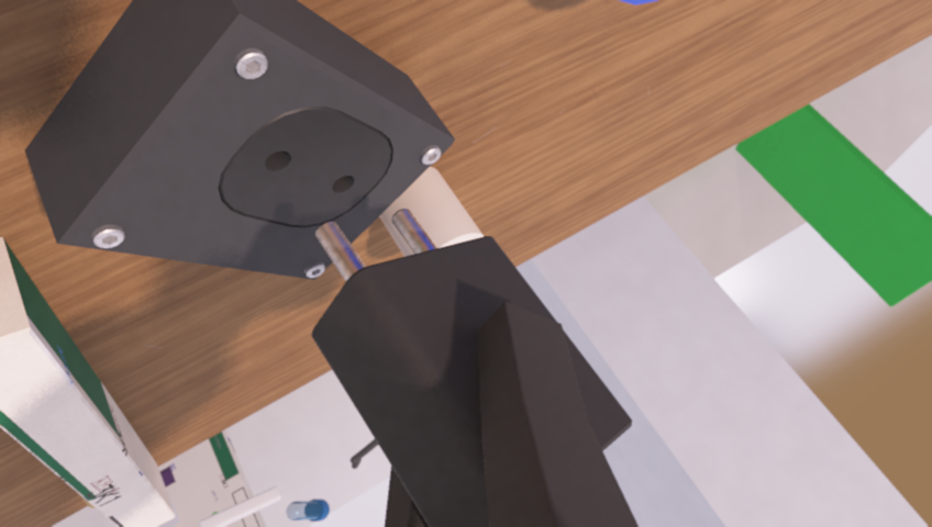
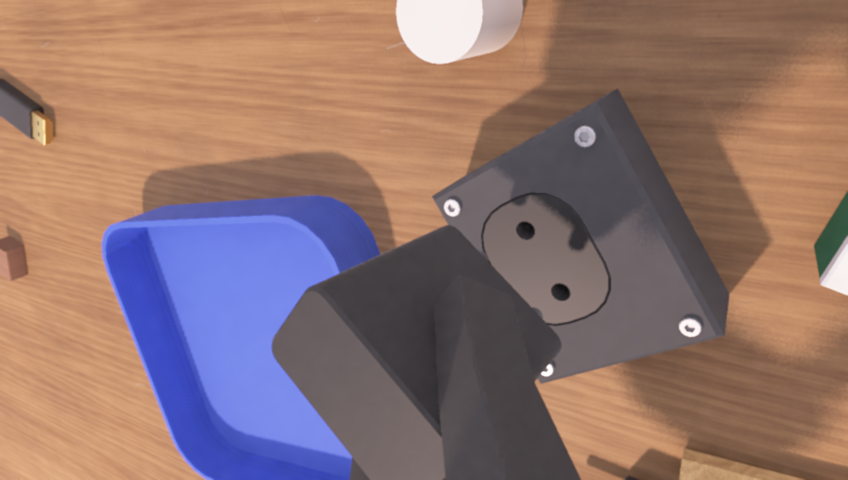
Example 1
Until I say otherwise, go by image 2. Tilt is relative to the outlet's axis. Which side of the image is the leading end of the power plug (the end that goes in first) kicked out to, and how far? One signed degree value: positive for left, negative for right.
-4°

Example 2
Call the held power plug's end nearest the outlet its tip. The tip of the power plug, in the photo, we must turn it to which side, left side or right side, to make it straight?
left

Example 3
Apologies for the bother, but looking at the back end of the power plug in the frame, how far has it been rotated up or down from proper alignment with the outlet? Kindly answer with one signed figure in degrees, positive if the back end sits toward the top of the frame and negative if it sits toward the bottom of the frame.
+6°

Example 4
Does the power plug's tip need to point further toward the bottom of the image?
No

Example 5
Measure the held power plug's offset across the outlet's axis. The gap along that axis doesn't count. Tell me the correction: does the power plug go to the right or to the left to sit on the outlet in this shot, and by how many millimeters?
To the right, 3.8 millimeters

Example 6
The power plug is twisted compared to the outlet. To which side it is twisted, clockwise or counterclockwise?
Counterclockwise

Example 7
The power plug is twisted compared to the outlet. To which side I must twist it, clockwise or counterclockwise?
Clockwise

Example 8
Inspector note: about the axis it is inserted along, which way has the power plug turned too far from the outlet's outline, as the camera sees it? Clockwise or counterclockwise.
counterclockwise
